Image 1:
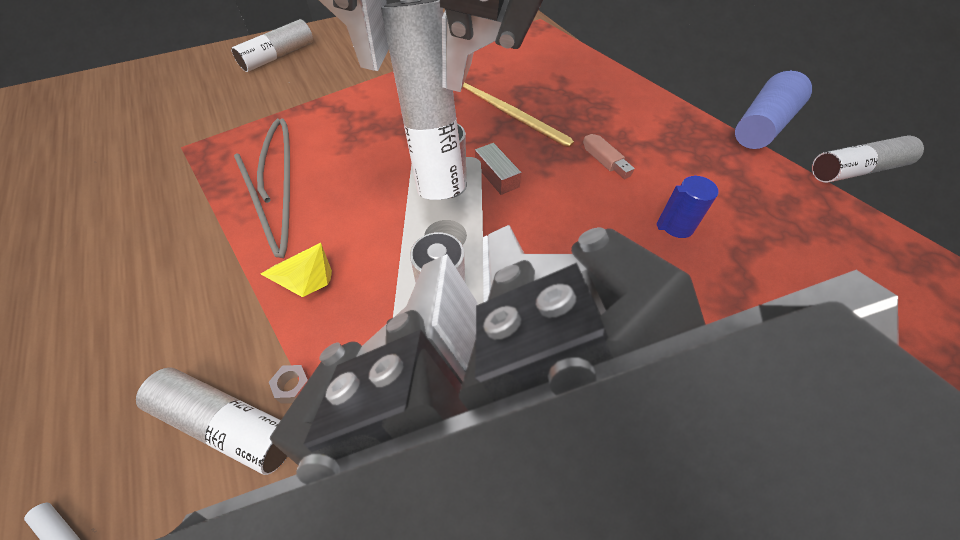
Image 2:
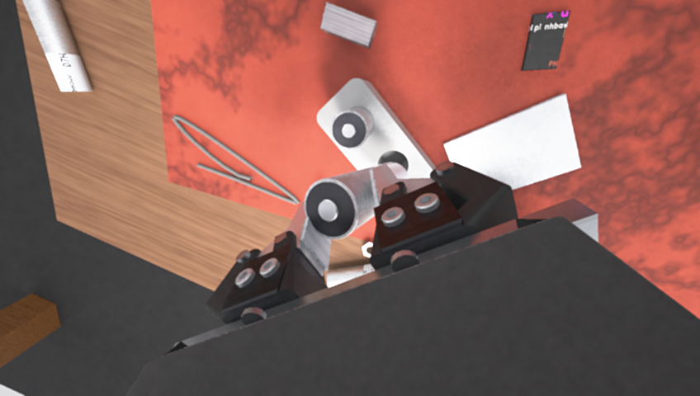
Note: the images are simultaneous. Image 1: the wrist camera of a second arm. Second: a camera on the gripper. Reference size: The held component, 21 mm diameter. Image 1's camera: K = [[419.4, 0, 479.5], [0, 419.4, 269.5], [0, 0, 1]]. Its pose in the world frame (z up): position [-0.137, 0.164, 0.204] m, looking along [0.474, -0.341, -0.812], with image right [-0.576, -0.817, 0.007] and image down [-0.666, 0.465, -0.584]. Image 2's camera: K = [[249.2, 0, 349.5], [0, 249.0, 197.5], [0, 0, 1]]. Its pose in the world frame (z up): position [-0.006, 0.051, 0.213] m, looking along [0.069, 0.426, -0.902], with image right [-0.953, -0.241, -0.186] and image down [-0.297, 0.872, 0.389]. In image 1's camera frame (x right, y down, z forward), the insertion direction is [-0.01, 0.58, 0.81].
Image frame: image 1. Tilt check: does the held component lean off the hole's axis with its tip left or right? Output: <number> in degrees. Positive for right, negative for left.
4
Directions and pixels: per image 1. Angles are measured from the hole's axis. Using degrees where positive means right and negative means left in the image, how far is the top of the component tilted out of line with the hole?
-4°
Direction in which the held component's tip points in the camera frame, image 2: [0.44, -0.20, 0.88]
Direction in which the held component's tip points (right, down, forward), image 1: [0.09, 0.80, 0.60]
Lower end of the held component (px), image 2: (391, 180)
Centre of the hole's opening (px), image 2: (392, 165)
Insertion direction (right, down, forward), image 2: [0.19, -0.39, 0.90]
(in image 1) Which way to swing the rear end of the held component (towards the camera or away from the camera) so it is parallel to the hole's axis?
Towards
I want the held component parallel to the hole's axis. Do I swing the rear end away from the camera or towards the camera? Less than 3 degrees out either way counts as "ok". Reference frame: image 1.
Towards
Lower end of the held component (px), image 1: (441, 189)
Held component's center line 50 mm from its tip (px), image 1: (421, 66)
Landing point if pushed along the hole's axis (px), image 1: (445, 235)
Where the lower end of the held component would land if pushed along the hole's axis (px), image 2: (392, 165)
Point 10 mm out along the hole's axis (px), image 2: (392, 169)
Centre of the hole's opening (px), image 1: (445, 235)
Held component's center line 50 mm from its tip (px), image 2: (354, 197)
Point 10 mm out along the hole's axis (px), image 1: (444, 222)
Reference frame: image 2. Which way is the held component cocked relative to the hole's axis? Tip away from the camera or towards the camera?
Away
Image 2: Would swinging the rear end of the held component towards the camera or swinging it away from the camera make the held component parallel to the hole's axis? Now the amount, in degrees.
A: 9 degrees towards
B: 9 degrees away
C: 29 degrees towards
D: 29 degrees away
B
